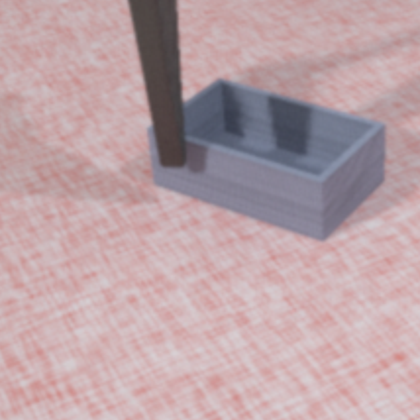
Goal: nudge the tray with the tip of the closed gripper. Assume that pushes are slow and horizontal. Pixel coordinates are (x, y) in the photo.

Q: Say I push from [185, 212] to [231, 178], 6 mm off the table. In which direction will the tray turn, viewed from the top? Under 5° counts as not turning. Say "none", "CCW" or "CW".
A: CW
